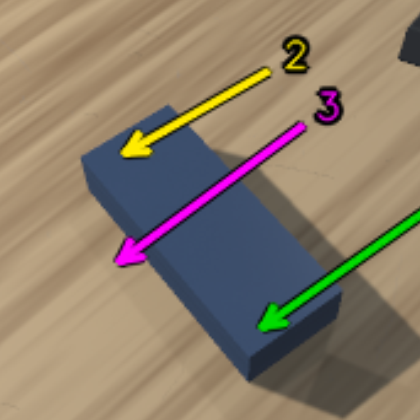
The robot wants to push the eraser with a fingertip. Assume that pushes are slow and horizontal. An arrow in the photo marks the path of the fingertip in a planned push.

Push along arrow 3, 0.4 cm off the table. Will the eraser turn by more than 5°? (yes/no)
yes
